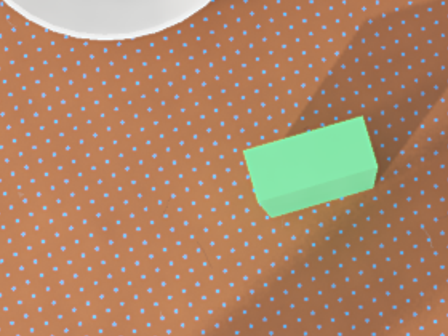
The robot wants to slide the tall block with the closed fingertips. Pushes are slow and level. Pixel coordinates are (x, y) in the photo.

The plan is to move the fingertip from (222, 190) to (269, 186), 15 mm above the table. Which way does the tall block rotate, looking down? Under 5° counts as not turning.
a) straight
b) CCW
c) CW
a
